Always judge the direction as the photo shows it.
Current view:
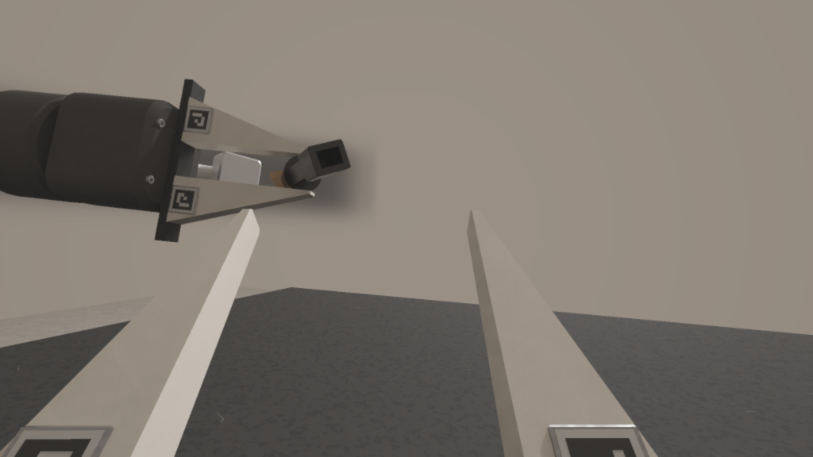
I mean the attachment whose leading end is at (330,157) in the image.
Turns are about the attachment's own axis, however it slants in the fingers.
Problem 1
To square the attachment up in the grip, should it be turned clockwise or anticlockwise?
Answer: Clockwise
